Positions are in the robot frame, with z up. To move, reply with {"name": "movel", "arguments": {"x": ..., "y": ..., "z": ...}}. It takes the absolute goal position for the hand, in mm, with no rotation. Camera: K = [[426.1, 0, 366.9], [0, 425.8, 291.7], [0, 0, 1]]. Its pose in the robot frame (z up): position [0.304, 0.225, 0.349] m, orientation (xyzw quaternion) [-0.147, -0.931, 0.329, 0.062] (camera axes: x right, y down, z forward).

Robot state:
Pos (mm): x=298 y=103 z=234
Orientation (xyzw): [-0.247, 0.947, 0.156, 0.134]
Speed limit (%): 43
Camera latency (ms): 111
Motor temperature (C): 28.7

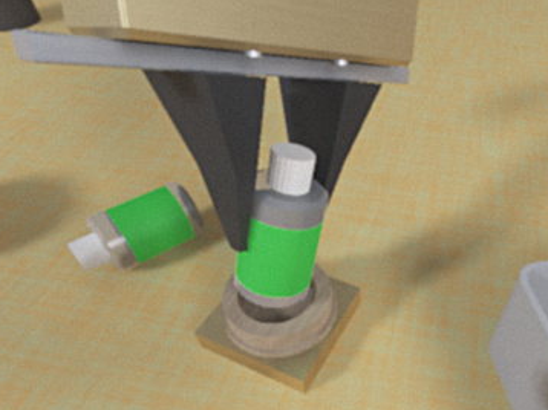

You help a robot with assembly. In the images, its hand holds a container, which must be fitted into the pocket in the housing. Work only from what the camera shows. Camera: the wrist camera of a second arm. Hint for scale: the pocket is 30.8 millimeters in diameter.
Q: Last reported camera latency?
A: 111 ms

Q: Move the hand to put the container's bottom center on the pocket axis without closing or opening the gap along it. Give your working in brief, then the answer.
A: Now at x=298 y=103 z=234
Move by x=-2 y=-1 z=0
x: 298 - 2 = 296
y: 103 - 1 = 102
z: 234 + 0 = 234
Final answer: {"name": "movel", "arguments": {"x": 296, "y": 102, "z": 234}}
